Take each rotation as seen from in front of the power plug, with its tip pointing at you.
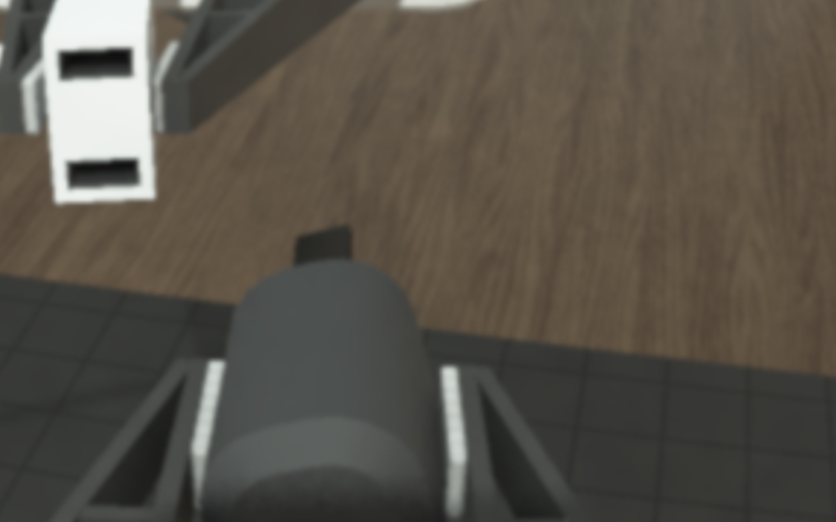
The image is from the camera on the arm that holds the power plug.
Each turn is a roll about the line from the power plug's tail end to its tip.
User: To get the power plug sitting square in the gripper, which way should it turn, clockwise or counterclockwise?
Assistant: counterclockwise
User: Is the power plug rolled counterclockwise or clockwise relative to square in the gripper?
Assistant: clockwise
